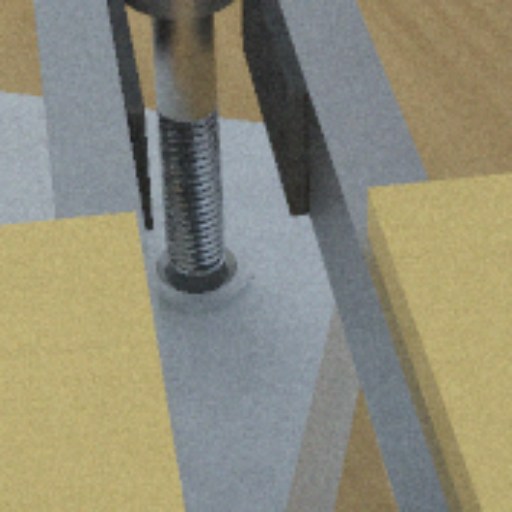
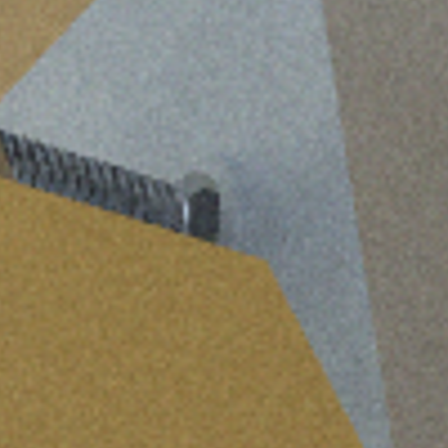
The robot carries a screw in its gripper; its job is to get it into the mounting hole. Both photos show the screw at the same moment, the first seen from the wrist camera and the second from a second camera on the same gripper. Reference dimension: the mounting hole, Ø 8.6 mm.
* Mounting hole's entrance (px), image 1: x=196, y=265
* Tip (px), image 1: x=195, y=257
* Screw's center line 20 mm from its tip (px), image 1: x=189, y=138
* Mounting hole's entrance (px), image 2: x=182, y=235
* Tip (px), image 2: x=165, y=230
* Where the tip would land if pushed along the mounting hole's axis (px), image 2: x=182, y=235
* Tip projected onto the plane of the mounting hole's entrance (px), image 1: x=196, y=266
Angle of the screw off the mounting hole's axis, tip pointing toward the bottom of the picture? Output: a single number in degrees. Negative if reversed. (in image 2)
0
